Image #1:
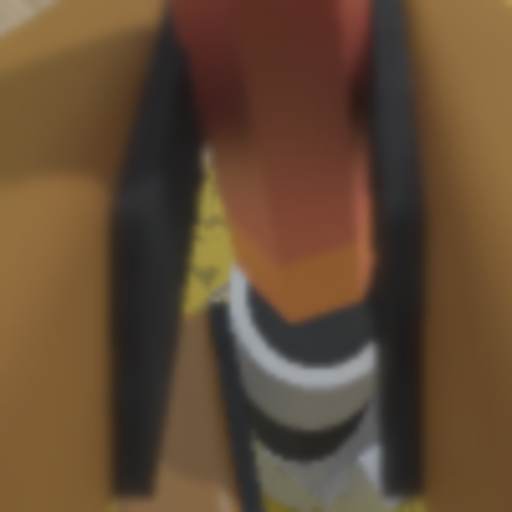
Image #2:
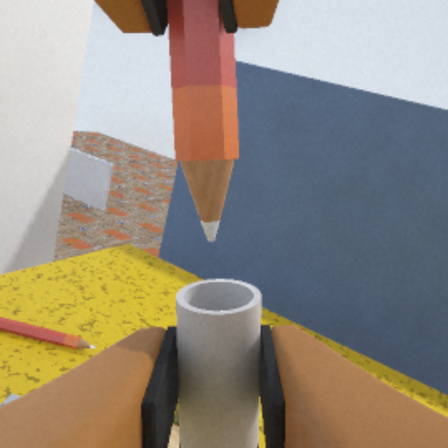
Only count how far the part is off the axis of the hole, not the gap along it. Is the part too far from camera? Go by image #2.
No
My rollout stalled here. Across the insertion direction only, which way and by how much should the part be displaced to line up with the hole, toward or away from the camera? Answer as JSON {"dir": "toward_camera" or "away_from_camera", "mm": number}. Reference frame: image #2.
{"dir": "away_from_camera", "mm": 3.1}
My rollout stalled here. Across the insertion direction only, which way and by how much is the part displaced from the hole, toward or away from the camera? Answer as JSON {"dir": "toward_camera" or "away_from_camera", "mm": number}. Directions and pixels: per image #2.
{"dir": "toward_camera", "mm": 3.1}
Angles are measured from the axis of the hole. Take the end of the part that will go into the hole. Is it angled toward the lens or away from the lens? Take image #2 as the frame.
Toward the lens
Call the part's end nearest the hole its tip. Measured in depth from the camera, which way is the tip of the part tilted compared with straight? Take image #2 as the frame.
Toward the camera
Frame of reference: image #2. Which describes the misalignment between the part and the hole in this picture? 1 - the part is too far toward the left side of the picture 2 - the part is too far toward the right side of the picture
1
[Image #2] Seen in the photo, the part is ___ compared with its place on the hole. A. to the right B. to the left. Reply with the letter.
B
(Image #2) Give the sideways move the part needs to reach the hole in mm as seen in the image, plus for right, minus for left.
+1.2 mm
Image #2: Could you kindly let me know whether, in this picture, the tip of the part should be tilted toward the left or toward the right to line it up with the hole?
The tip should be tilted toward the left.
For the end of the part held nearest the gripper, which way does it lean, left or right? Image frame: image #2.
left
